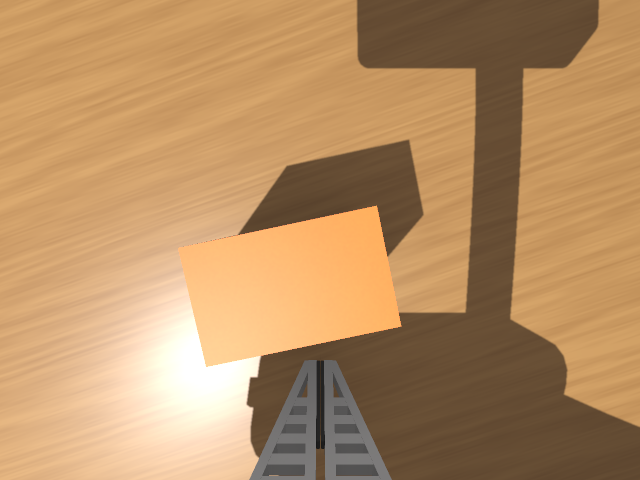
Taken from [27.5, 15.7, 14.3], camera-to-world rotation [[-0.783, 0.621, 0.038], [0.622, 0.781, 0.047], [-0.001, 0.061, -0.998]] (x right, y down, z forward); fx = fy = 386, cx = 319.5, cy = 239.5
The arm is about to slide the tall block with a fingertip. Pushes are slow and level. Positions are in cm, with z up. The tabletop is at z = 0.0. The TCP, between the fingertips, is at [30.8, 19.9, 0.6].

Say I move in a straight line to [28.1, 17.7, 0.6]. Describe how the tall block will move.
It slides, and turns counterclockwise by about 20° (seen from above).

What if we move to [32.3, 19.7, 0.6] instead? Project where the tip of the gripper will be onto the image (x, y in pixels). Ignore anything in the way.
[285, 383]
